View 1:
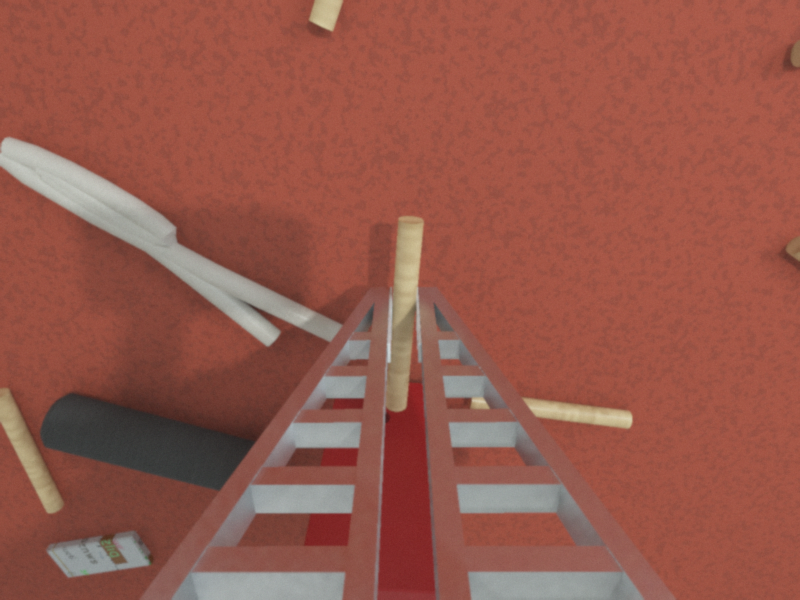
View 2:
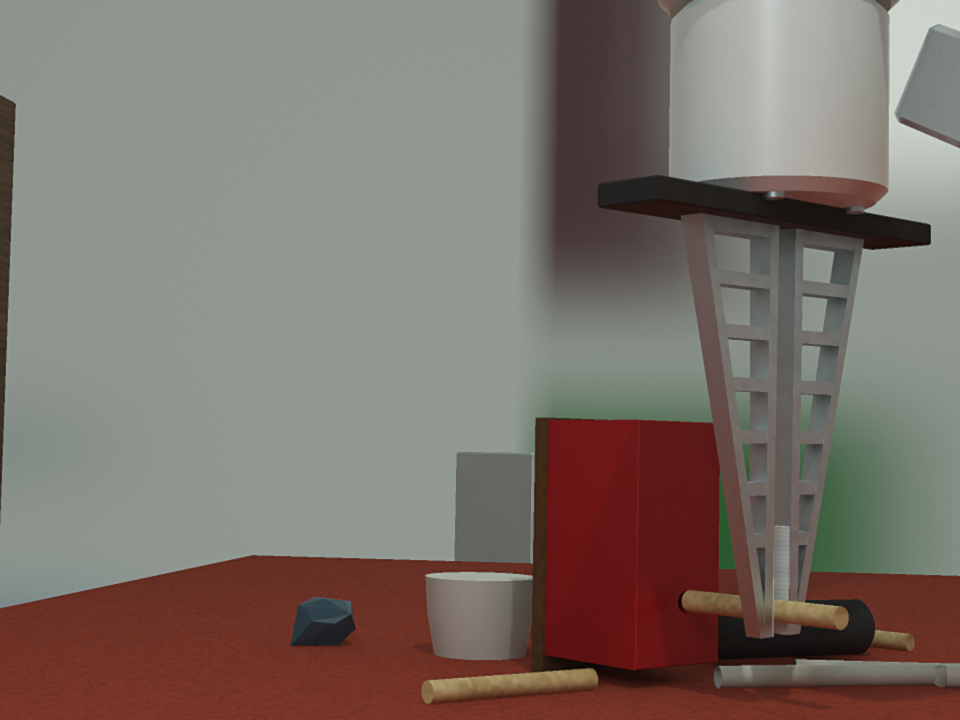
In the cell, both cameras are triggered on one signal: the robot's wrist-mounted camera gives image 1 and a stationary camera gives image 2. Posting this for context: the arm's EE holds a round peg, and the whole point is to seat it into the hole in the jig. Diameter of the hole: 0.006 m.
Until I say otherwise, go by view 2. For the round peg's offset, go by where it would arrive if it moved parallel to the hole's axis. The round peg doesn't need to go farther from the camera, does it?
Yes, it does.
